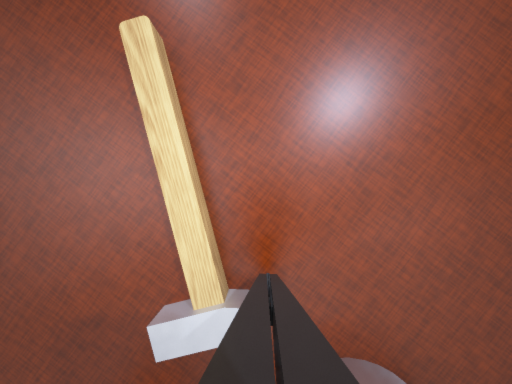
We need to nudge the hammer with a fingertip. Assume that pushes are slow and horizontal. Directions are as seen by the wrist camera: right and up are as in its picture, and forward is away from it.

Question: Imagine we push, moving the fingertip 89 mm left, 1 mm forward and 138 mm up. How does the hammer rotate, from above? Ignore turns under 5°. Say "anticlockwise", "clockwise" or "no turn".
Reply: anticlockwise

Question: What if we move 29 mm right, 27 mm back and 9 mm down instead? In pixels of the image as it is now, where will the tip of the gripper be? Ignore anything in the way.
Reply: [318, 314]

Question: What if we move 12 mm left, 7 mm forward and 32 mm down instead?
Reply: [251, 316]
